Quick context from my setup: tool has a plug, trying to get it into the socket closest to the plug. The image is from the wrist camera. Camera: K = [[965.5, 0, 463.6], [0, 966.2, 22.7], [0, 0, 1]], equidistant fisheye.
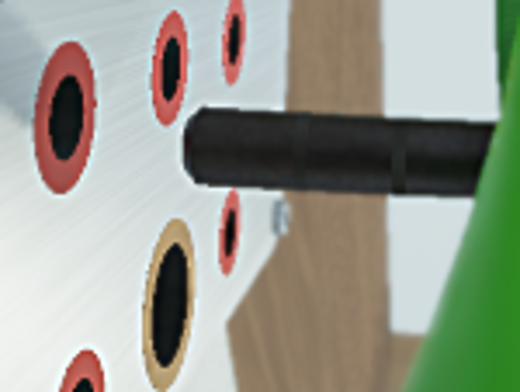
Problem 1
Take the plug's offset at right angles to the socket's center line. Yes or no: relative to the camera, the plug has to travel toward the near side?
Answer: Yes
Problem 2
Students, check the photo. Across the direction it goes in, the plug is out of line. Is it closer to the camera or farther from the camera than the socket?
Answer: Farther
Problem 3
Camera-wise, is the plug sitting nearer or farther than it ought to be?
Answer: farther
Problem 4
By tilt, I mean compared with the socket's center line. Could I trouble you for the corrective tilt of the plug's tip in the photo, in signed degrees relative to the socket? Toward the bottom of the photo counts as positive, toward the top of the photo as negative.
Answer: -1.9°
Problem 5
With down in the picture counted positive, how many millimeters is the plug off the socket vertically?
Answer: 1.2 mm
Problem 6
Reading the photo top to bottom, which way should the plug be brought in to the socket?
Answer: Toward the top
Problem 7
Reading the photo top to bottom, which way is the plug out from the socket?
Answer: Toward the bottom
